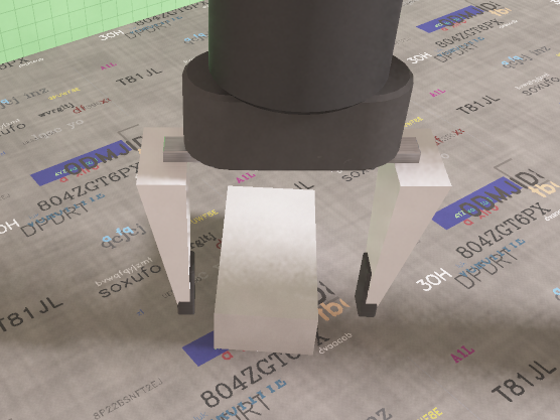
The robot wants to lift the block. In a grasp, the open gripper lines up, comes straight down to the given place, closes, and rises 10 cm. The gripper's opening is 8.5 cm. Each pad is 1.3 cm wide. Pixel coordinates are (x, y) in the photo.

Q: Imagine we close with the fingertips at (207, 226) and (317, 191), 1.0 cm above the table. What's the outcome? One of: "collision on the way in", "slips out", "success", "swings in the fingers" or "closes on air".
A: slips out
